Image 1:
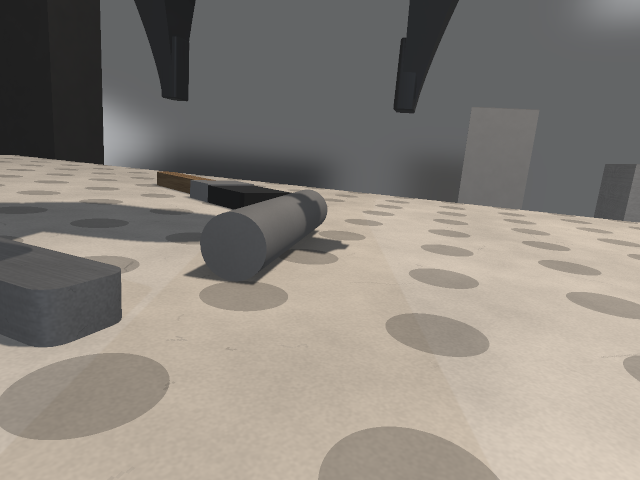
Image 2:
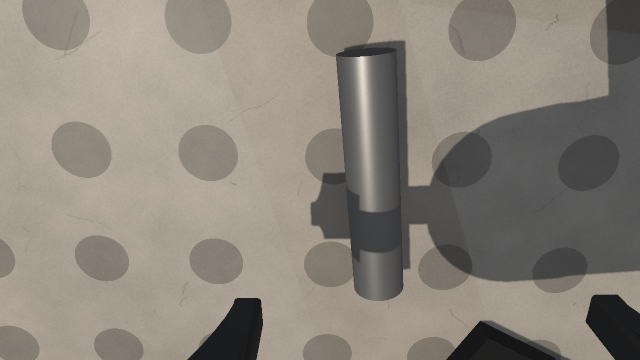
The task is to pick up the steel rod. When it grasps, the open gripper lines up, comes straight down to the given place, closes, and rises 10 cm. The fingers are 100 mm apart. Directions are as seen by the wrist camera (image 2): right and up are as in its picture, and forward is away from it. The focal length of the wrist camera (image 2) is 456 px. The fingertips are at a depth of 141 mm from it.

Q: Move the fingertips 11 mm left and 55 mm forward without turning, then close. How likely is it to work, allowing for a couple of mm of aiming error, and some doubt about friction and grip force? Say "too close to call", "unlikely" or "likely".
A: likely

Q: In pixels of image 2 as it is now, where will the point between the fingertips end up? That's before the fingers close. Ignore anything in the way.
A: (369, 272)
